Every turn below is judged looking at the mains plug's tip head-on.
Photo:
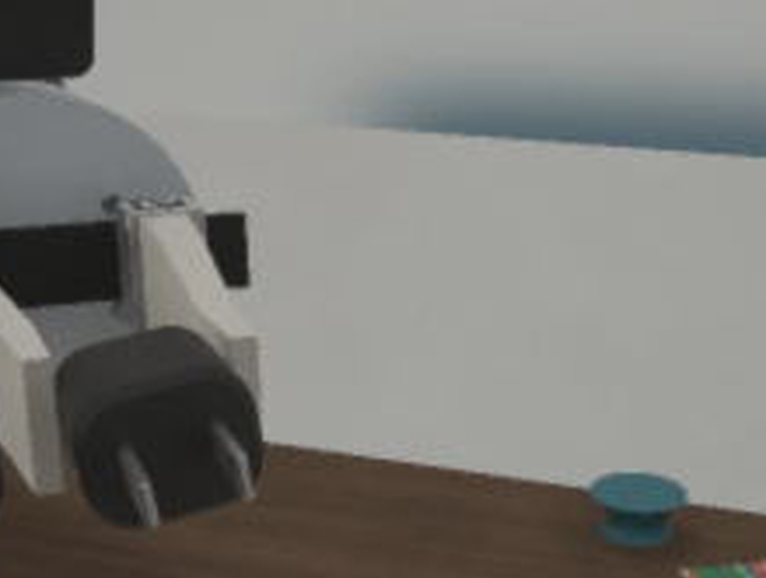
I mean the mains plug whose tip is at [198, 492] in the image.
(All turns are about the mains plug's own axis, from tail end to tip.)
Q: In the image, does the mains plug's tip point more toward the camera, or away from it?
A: Toward

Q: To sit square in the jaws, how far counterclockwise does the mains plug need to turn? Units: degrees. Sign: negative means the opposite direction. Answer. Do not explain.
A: -9.0
